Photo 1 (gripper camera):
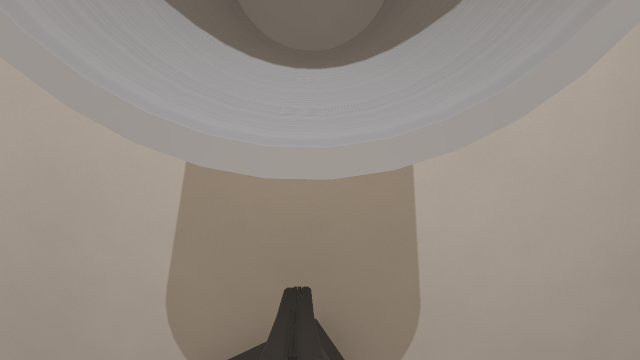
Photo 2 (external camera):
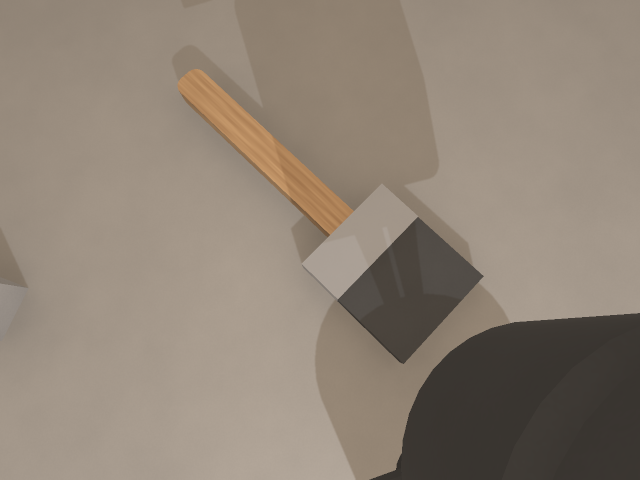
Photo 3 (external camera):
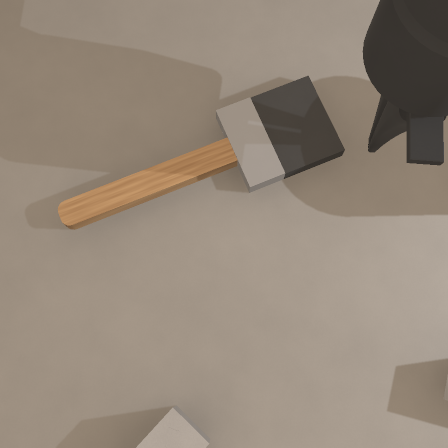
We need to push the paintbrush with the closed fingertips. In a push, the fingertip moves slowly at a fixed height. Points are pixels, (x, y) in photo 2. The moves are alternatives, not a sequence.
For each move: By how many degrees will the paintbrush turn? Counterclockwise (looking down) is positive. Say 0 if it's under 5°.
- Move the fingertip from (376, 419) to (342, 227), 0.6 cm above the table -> 7
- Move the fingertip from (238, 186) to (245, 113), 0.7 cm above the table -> -11
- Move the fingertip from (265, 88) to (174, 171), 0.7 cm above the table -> 25
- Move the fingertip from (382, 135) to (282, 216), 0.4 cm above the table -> 22
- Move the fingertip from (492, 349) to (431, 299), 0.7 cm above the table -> 0
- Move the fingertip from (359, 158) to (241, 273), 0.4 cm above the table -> 45
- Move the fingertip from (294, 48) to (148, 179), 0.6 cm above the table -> 29
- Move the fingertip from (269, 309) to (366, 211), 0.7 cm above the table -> 19
